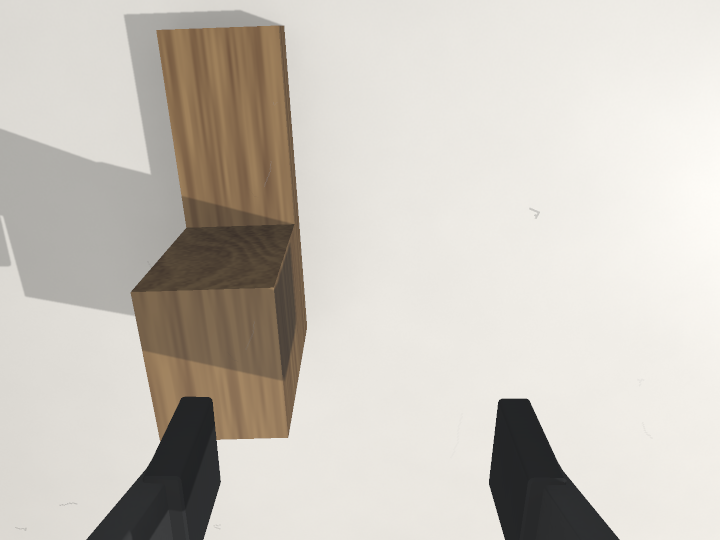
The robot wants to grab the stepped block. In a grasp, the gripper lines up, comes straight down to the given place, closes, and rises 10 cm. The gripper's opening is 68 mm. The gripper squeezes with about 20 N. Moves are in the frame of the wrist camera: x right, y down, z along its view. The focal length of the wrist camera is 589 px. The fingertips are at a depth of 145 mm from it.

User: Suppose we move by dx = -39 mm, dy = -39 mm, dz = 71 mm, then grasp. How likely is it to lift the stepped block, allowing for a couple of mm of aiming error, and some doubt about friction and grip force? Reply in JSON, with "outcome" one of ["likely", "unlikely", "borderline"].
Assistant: {"outcome": "likely"}

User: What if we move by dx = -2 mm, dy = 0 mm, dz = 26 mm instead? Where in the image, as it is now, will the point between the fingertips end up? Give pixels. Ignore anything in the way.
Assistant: (349, 416)

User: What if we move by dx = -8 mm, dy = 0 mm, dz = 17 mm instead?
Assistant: (327, 424)

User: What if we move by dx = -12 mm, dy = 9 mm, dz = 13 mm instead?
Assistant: (312, 460)

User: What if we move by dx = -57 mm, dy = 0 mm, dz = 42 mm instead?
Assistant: (175, 403)

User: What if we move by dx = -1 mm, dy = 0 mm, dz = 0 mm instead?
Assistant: (350, 442)

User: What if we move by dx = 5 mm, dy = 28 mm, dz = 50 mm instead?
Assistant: (370, 480)

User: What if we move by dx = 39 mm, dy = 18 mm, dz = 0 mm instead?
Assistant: (513, 516)

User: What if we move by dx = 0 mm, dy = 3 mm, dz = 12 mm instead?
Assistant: (355, 441)
